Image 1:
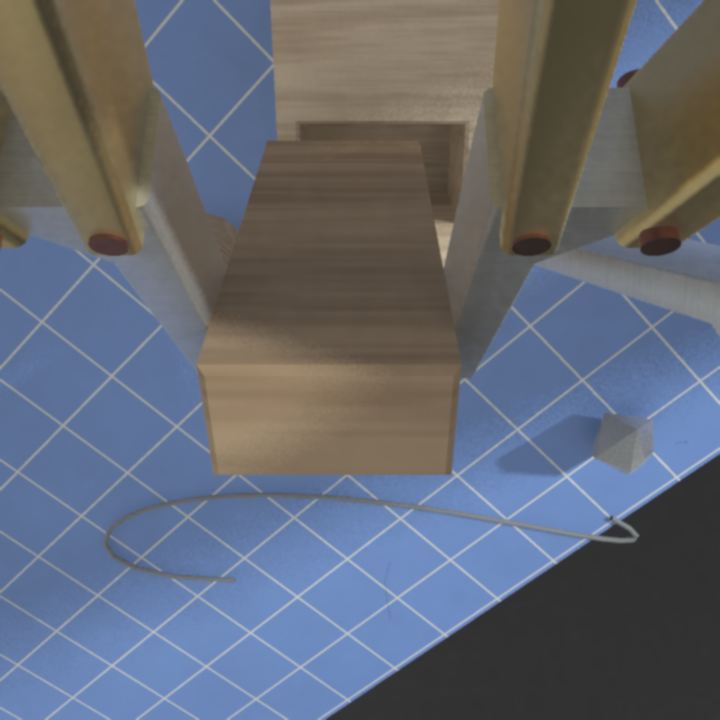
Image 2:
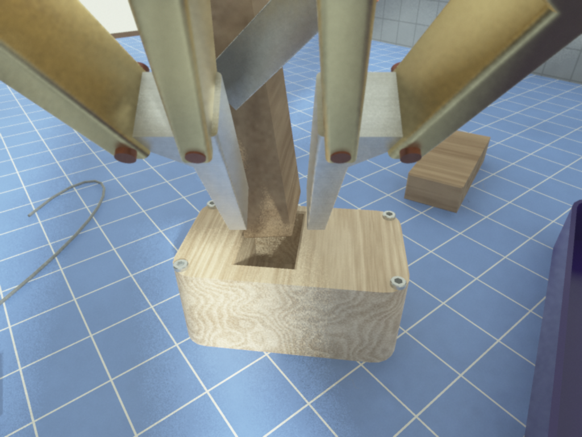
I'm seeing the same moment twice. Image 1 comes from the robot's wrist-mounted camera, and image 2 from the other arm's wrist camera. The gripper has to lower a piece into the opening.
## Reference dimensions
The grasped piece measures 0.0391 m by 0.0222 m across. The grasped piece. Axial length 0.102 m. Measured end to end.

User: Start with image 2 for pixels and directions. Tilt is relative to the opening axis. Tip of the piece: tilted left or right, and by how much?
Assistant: Right by 8°
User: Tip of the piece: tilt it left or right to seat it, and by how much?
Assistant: Left by 8°
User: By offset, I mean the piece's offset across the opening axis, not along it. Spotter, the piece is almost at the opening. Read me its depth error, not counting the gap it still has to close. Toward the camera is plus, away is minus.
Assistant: -10.1 mm
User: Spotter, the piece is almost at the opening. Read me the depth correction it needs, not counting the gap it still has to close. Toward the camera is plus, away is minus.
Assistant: +10.1 mm
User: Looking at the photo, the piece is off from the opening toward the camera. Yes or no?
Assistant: No
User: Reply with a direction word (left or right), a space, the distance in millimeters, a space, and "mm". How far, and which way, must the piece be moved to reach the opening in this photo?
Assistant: left 2.0 mm
